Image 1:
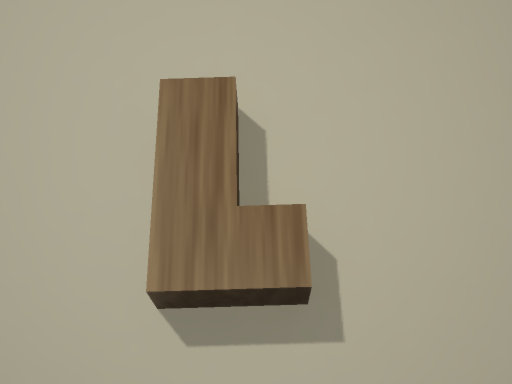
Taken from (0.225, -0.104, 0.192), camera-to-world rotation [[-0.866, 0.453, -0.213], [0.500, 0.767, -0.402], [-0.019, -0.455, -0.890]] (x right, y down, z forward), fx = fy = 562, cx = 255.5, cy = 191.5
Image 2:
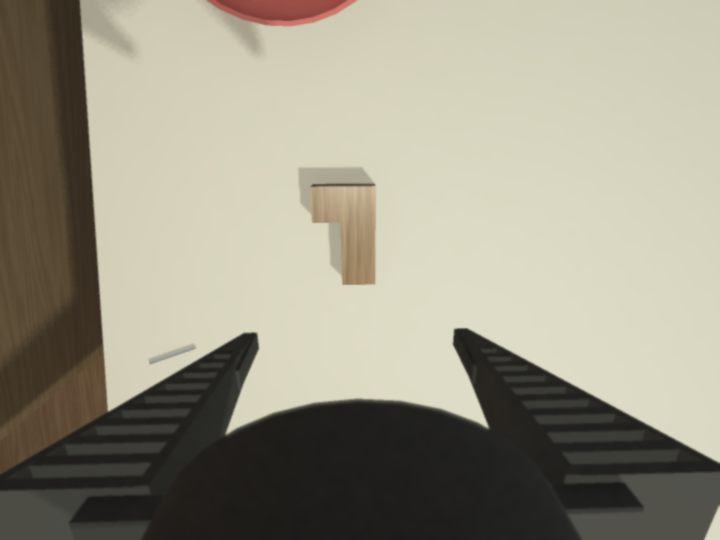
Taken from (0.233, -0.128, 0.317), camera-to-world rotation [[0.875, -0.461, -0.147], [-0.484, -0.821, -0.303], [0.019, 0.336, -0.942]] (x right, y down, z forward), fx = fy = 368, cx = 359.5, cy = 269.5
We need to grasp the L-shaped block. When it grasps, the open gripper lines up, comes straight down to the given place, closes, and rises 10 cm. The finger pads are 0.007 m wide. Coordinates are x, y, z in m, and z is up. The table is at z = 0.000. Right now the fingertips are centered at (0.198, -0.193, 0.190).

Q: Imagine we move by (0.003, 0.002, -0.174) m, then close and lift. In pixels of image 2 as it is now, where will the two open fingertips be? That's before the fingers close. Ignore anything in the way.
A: (310, 229) and (401, 227)

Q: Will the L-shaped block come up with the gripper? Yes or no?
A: Yes
